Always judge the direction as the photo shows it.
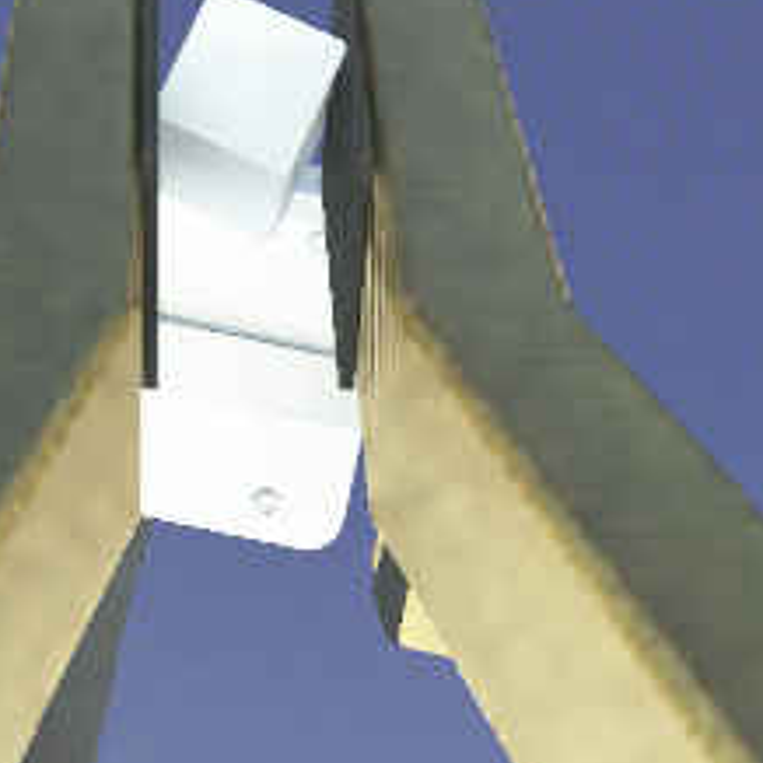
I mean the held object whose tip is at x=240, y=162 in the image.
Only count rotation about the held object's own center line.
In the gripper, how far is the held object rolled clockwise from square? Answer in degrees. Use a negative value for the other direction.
25

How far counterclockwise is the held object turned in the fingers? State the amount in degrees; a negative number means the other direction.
-25
